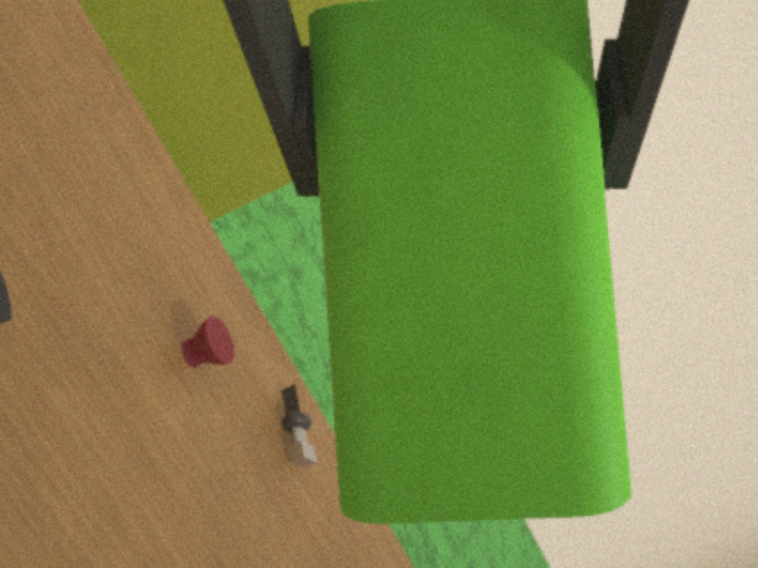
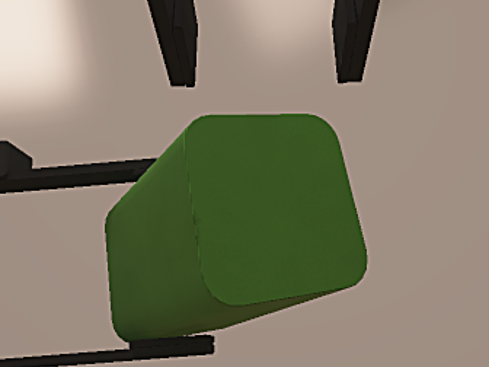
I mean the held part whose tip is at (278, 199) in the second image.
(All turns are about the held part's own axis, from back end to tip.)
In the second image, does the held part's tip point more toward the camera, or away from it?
Toward
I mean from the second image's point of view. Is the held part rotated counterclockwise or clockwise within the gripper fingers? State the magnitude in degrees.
Counterclockwise, 6.2°
